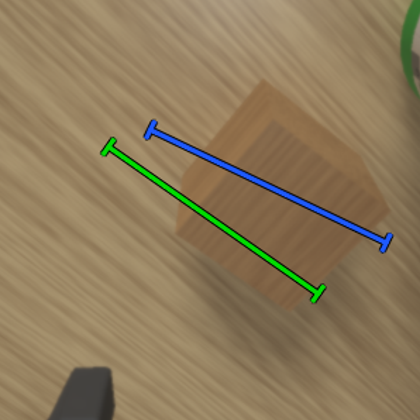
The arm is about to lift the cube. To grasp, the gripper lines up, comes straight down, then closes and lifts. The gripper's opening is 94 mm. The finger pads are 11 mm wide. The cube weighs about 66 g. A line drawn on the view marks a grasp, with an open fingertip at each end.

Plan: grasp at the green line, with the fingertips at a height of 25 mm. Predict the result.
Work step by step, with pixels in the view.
Open fingertips: (108, 146) and (318, 293)
Way in: clear.
The fingers overlap it by 23 mm from their tips.
Width at the pads: 48 mm
Once gripped, the pads press on it head-on.
Weight: about 66 g
Center of mass: (275, 191), 22 mm horizontally from the middle of where it's gripped
The pads can hold that.
Answer: It's held firmly, and lifts cleanly.
